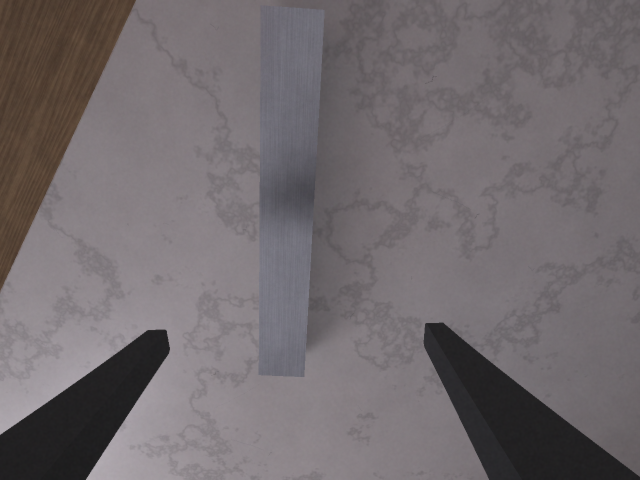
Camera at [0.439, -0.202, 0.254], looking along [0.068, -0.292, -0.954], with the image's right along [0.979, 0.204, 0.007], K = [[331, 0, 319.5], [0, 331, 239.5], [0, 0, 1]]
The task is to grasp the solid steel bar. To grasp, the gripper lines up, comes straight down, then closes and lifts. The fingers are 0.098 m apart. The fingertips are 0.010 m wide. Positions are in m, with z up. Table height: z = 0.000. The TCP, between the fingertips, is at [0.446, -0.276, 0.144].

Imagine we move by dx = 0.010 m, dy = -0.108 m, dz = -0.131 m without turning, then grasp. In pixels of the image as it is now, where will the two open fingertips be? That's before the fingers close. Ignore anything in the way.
[236, 358] and [350, 355]

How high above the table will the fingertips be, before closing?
0.014 m

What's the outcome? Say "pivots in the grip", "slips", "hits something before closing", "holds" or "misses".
pivots in the grip
